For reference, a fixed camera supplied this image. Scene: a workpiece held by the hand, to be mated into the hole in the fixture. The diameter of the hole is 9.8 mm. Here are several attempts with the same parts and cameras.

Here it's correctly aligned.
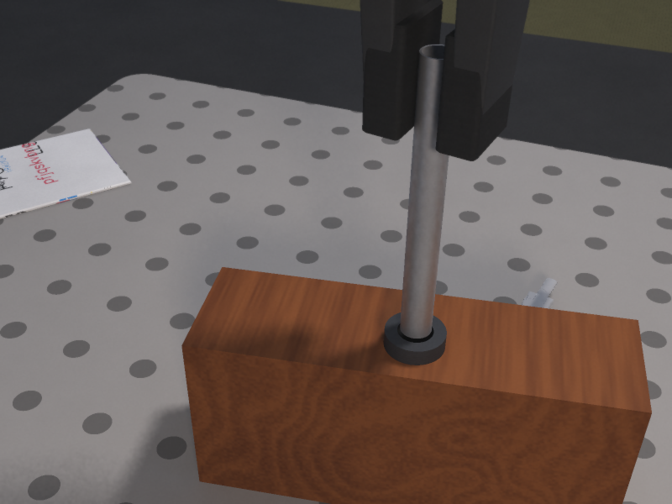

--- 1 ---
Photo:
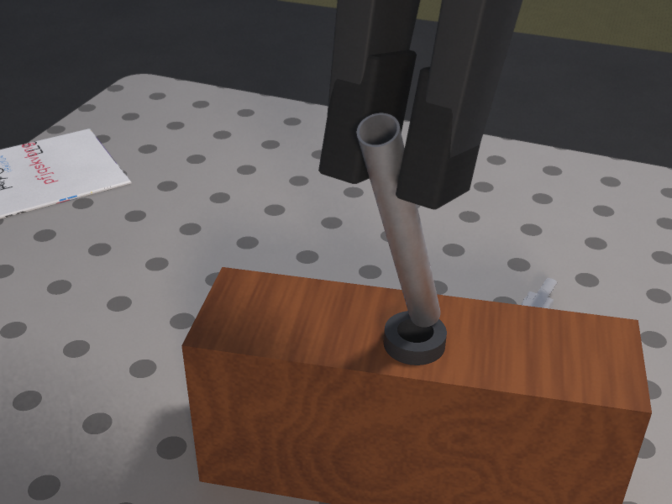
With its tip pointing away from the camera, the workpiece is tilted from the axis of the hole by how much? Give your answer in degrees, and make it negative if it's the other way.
24
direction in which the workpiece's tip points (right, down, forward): [0.21, 0.52, 0.83]
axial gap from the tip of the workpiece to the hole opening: 2.0 mm

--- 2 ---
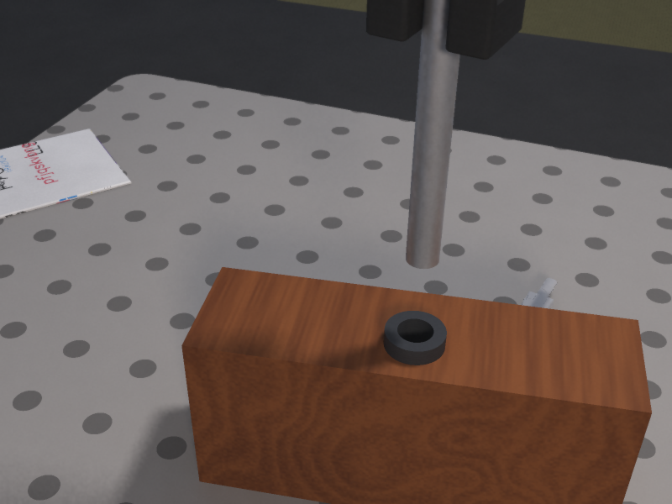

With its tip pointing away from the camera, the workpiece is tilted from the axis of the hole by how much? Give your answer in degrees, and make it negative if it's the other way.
0
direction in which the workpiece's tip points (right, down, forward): [-0.01, 0.81, 0.58]
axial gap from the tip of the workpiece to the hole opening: 23.8 mm

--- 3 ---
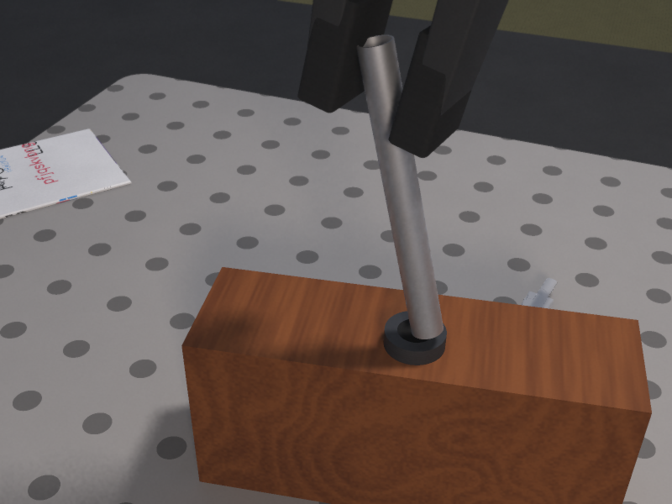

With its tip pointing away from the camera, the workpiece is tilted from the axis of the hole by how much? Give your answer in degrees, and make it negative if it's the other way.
-5
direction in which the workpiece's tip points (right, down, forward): [0.20, 0.85, 0.48]
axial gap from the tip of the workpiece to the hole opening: 3.3 mm

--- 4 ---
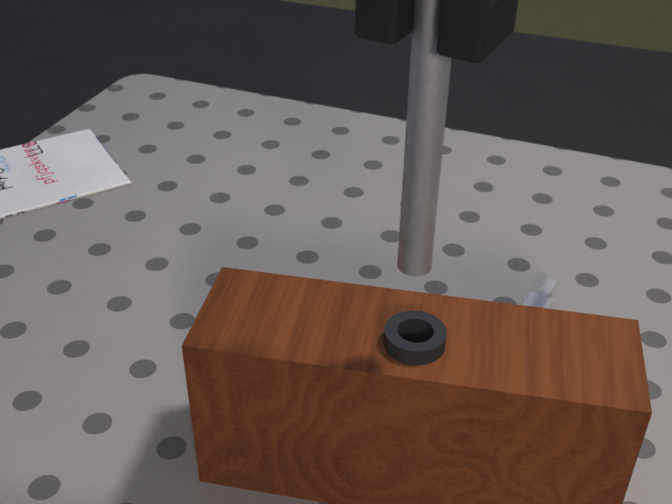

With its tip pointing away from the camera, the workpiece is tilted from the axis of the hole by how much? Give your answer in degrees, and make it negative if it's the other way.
0
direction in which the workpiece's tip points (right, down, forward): [-0.01, 0.81, 0.58]
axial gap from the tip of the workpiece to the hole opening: 25.0 mm

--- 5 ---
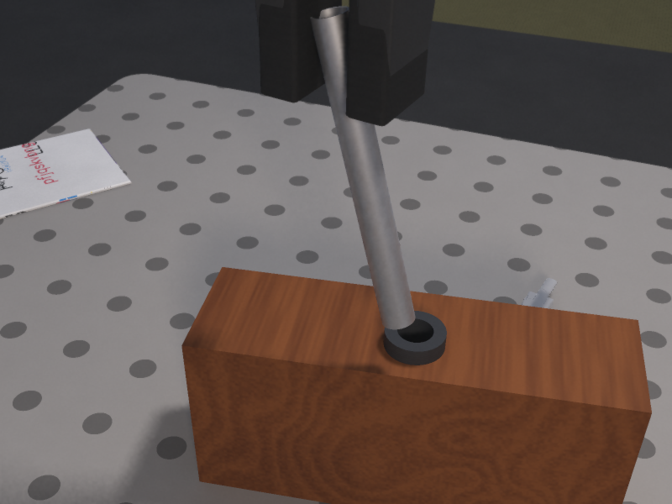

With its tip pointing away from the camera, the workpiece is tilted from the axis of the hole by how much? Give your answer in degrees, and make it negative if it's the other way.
-5
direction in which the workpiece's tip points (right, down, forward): [0.22, 0.86, 0.47]
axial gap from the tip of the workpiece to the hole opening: 12.0 mm

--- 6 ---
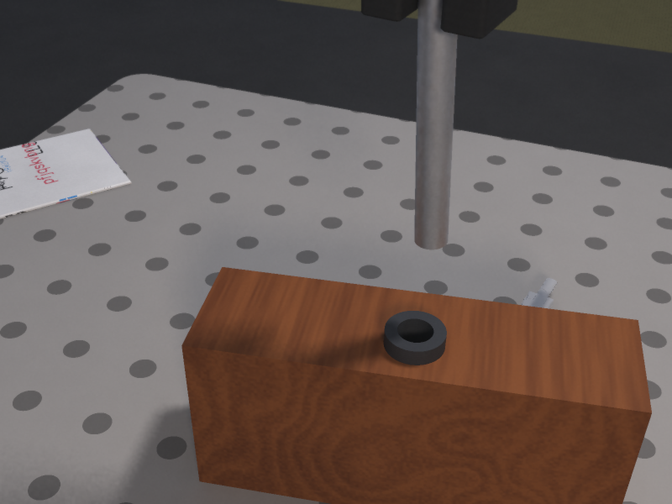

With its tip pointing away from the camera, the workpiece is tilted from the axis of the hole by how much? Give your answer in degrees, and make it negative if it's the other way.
1
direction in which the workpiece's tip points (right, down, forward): [0.04, 0.80, 0.60]
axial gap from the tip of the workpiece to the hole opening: 26.9 mm

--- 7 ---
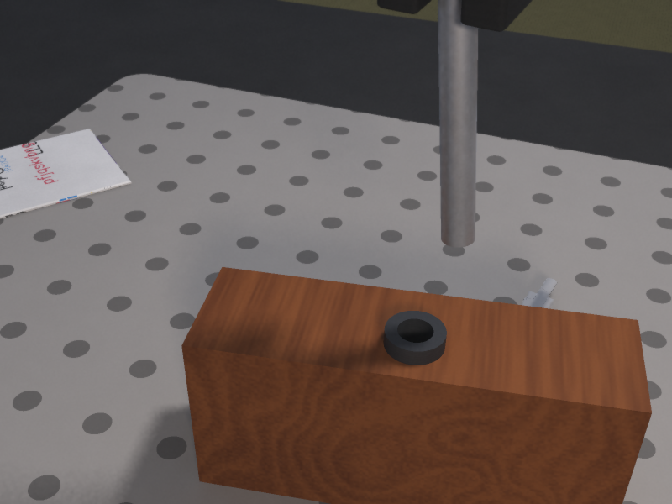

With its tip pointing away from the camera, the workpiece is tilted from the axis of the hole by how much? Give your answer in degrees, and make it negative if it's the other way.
-2
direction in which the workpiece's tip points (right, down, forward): [0.08, 0.83, 0.55]
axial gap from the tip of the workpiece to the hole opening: 28.7 mm
